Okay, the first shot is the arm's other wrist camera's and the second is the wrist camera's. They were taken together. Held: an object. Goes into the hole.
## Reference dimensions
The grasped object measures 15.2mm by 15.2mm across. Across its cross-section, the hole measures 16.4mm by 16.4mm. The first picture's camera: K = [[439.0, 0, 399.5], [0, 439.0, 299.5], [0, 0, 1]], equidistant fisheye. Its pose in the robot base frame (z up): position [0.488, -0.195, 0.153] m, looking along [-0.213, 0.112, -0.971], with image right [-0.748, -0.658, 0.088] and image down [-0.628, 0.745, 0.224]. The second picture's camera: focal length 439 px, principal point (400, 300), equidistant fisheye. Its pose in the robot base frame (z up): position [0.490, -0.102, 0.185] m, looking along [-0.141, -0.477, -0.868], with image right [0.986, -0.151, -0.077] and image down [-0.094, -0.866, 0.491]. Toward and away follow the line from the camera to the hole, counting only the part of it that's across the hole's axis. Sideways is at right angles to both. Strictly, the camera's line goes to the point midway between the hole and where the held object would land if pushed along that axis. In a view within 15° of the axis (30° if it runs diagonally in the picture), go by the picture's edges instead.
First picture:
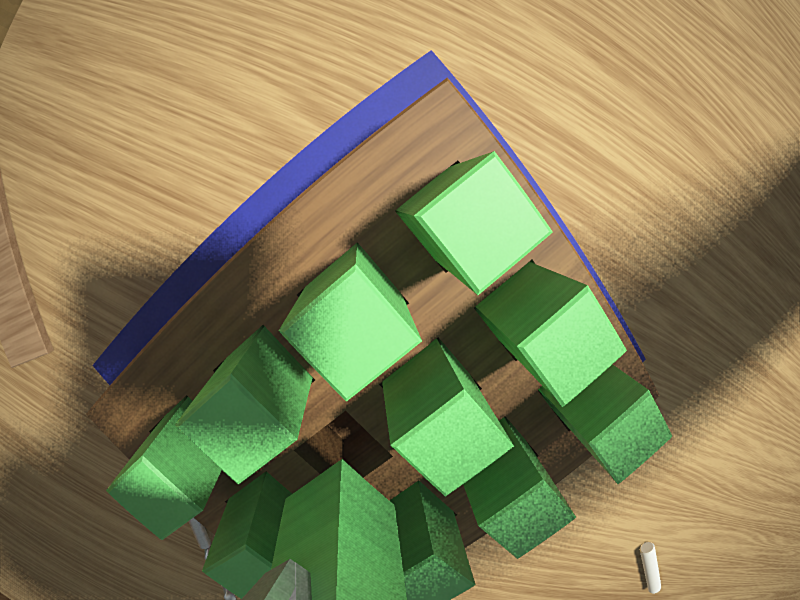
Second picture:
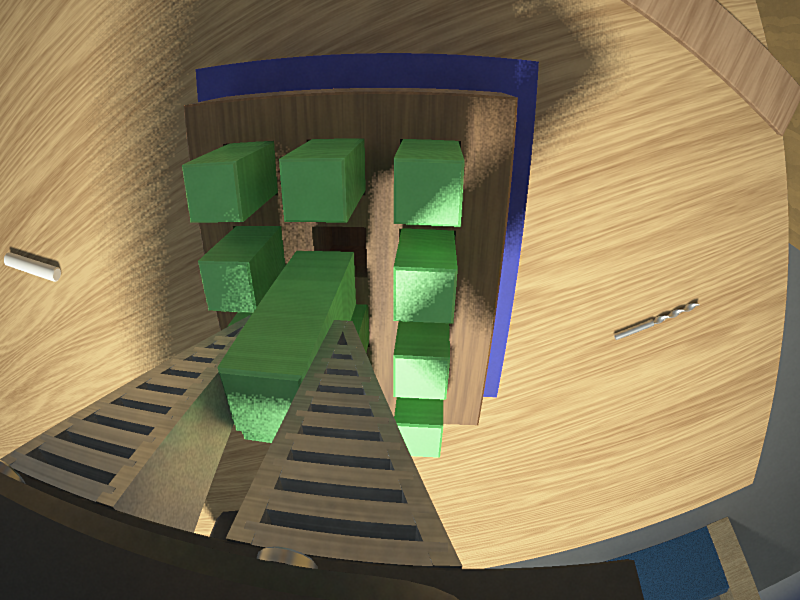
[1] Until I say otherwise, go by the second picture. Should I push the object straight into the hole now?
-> Yes. It's lined up and straight, so guide it straight in.

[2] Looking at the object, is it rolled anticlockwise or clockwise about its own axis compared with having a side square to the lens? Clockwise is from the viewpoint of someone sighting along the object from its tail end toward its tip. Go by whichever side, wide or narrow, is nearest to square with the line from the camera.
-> Anticlockwise
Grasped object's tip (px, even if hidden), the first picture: (340, 501)
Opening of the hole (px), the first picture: (343, 454)
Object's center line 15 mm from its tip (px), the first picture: (338, 554)
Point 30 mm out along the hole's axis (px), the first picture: (339, 544)
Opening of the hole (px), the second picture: (339, 252)
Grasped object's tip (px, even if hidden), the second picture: (327, 276)
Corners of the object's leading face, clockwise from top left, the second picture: (299, 251), (351, 253), (353, 300), (304, 298)
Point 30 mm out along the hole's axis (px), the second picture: (315, 301)
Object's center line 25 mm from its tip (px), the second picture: (302, 328)
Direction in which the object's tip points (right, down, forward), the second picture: [0.08, -0.49, 0.87]
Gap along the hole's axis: 17 mm
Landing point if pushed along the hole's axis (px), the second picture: (339, 251)
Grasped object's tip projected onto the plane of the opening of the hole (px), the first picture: (342, 454)

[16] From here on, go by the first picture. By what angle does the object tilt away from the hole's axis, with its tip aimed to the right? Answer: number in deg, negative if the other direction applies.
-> 0
